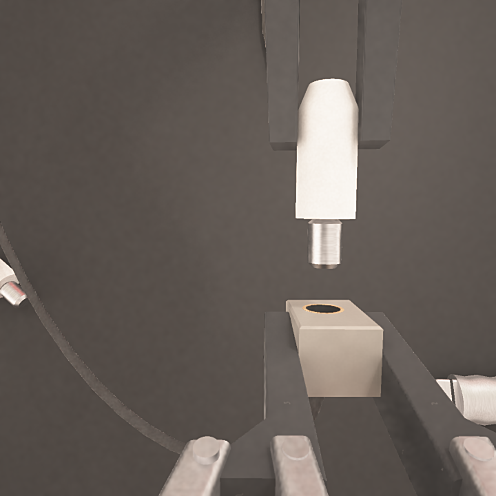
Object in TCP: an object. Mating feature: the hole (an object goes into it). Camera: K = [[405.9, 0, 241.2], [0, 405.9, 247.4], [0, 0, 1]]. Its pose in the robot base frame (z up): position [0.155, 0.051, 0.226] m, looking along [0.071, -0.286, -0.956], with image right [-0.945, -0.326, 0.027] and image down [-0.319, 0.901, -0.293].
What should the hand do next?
It's lined up and straight, so slide it straight in.
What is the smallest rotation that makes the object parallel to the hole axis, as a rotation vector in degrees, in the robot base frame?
[0, 0, 0]
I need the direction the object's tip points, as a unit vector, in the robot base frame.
[-0.31, 0.87, -0.38]
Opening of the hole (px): [323, 308]
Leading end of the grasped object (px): [324, 267]
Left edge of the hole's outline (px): [305, 307]
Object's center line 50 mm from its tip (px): [328, 87]
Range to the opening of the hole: 12.1 cm
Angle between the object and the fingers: 0°
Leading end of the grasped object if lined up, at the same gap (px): [324, 267]
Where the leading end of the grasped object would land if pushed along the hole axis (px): [323, 308]
